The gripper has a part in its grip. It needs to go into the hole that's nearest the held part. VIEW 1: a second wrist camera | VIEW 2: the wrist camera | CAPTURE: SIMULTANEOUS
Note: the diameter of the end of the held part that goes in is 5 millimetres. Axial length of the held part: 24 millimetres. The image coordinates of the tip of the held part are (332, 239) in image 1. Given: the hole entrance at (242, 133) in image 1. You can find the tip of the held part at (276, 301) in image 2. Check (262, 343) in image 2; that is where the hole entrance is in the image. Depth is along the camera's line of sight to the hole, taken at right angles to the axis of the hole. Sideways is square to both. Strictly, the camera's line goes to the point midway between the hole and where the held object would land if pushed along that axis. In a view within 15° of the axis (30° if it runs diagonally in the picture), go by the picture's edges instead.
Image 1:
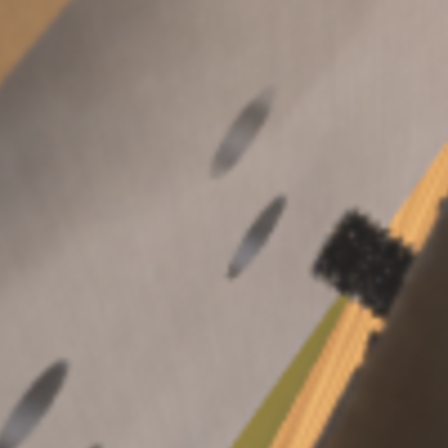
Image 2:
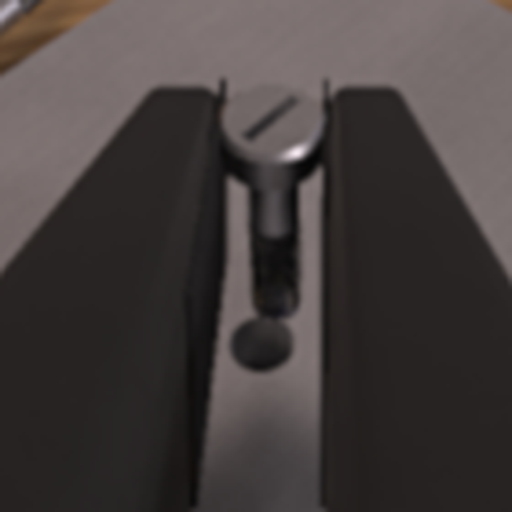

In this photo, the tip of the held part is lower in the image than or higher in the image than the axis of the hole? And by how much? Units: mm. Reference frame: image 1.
2.2 mm lower
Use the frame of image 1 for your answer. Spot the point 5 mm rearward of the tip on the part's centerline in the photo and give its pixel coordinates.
(401, 285)
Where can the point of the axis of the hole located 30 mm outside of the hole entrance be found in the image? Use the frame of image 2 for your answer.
(254, 125)
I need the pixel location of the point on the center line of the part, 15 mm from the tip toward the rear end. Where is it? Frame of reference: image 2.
(273, 191)
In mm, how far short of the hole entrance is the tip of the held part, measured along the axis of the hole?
8.4 mm
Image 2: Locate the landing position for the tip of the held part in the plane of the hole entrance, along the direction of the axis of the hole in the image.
(278, 358)
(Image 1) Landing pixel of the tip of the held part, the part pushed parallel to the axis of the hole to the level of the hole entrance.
(218, 163)
